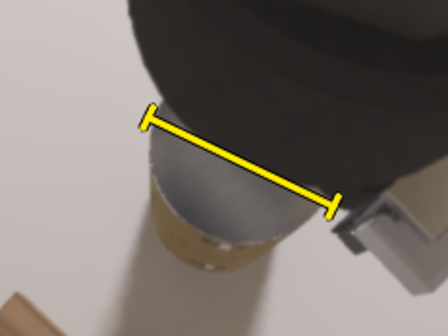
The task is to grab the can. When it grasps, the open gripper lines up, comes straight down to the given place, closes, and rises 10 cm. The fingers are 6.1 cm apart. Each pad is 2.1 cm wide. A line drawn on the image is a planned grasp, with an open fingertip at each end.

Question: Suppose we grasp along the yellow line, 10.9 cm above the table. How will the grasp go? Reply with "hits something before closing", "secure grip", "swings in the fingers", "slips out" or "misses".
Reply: secure grip
